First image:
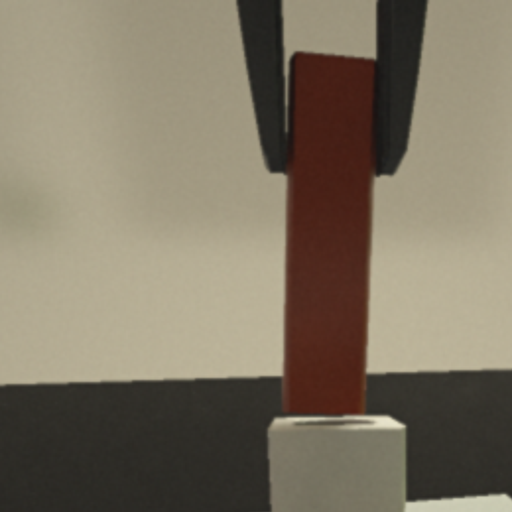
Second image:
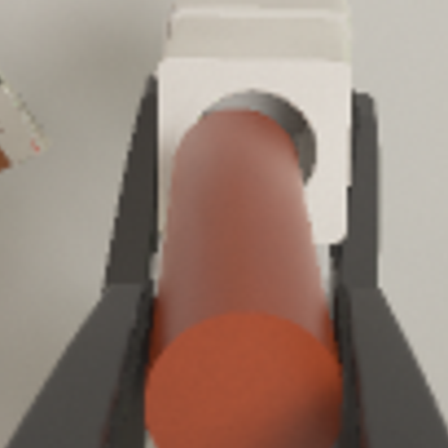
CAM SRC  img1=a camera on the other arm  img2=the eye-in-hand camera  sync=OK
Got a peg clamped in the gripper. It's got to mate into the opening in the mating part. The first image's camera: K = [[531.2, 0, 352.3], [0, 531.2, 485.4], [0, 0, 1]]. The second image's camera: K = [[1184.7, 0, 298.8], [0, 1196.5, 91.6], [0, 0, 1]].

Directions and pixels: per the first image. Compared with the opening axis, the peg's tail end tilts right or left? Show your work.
Tip at [323, 413]
50 mm back along its center line: [331, 161]
If it were straight, that would be at [318, 157]
The difference has a component of 13.1 px right
At about 5.04 px/mm, that's 13.1 / 5.04 = 2.6 mm
Its tail end leans asin(2.6 / 50) = 3° that way, so its tip points left
So: Right

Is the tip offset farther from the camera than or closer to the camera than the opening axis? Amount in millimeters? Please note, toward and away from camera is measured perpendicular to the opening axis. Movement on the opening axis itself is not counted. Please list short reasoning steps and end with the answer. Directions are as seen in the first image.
The first image: tip at [323, 413], opening at [334, 422]
The second image: tip at [235, 168], opening at [253, 152]
Let g be the gap along the axis, d the offset away from the first image's camera, and s the offset to the right in the first image
s ≈ -2.4 mm
In the first image it looks 2.1 mm out along the axis: 1.0 g + 0.09 d = 2.1
In the second image it looks 2.4 mm out along the axis: 0.33 g - 0.94 d - 0.02 s = 2.4
Solving: g = 2.3 mm, d = -1.7 mm
So: Closer, 1.7 mm

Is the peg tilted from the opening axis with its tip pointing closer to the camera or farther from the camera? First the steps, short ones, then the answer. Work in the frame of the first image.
Tip at [323, 413]
50 mm back along its center line: [331, 161]
If it were straight, that would be at [318, 157]
The difference has a component of 3.7 px farther from the camera
At about 1.95 px/mm, that's 3.7 / 1.95 = 1.9 mm
Its tail end leans asin(1.9 / 50) = 2° that way, so its tip points closer to the camera
So: Closer

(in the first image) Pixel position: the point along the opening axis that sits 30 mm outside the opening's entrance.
[332, 278]

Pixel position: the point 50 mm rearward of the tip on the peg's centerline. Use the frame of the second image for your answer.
[242, 323]

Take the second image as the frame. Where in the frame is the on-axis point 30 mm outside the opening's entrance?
[246, 237]

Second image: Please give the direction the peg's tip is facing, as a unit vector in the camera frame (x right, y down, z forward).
[-0.06, -0.25, 0.97]

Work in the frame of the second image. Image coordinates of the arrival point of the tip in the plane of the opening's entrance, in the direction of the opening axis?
[236, 163]

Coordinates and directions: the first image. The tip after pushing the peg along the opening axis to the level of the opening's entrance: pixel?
[323, 423]
